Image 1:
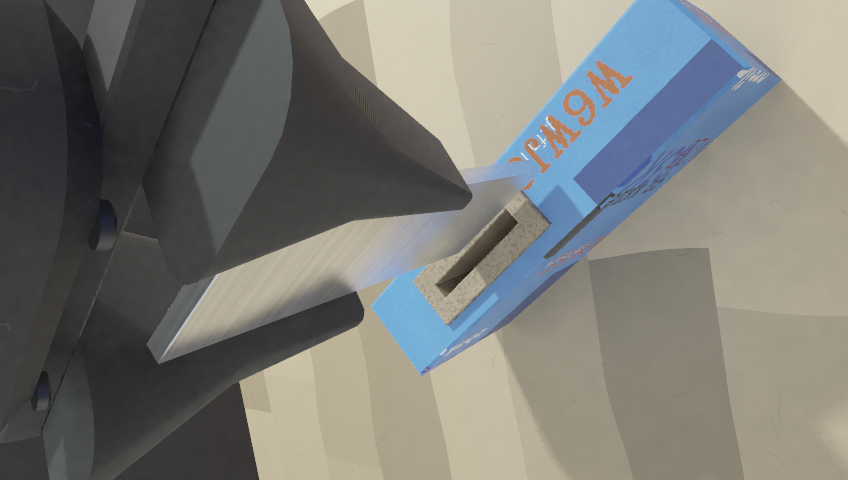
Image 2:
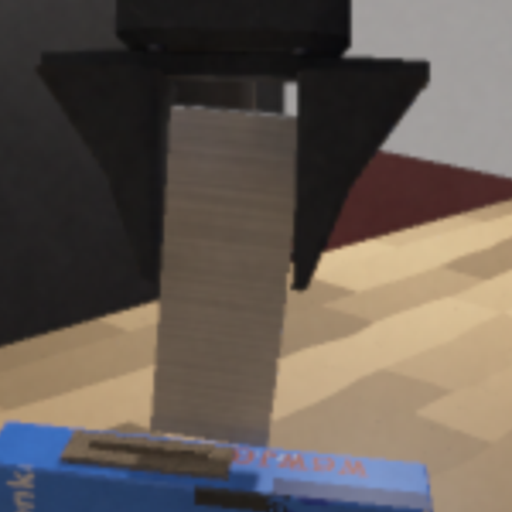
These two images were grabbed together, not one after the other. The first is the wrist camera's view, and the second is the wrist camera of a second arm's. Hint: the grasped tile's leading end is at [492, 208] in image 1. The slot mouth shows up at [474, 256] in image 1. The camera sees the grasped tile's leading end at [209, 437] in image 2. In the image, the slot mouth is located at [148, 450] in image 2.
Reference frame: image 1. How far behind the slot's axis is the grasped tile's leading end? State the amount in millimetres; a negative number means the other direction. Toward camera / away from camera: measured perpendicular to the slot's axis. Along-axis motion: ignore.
-12
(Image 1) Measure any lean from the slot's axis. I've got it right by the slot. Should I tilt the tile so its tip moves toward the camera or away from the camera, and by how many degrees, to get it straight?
Tip toward the camera, 3°
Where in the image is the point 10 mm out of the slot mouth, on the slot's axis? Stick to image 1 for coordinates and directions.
[453, 263]
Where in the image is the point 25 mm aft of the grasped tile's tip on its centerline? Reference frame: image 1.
[439, 223]
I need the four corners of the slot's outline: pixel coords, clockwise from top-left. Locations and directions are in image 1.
[506, 209], [517, 223], [445, 297], [435, 285]
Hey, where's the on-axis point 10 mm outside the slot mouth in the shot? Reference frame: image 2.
[149, 416]
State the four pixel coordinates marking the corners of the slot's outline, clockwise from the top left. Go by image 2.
[90, 440], [210, 453], [207, 461], [87, 448]
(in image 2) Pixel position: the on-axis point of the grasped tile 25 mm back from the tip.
[218, 348]
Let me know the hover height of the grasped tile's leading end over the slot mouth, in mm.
4 mm
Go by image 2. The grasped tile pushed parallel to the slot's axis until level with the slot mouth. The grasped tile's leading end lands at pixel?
[208, 450]
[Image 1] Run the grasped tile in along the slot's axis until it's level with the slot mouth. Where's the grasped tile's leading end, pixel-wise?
[500, 206]
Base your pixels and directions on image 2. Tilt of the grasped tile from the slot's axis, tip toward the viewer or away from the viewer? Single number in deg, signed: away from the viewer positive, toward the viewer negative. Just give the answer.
2
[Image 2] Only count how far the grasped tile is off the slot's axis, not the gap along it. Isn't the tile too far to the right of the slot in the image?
Yes
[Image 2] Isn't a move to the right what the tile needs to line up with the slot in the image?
No
